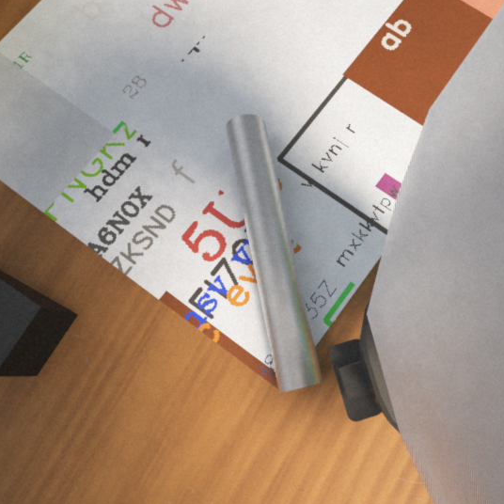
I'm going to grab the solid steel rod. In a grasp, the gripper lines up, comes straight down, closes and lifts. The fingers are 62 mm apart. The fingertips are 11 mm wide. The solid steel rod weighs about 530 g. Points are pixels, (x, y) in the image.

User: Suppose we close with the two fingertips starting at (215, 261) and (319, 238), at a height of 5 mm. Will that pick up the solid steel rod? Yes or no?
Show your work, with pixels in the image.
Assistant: Way in: clear.
The fingers overlap it by 19 mm from their tips.
Width at the pads: 23 mm
Once gripped, the pads press on it head-on.
Weight: about 530 g
Center of mass: (271, 248), 2 mm horizontally from the middle of where it's gripped
The pads can hold that.
Answer: Yes
